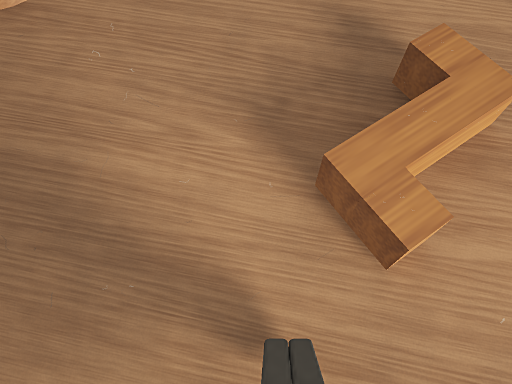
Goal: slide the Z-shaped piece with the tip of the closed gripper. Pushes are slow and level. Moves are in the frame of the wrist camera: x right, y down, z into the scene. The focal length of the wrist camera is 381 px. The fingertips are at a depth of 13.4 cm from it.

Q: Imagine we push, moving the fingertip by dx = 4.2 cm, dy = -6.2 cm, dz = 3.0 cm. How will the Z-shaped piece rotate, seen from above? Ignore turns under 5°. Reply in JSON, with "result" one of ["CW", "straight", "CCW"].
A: {"result": "straight"}

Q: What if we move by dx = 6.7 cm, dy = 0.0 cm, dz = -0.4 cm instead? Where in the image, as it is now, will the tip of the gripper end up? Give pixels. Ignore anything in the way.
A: (486, 361)
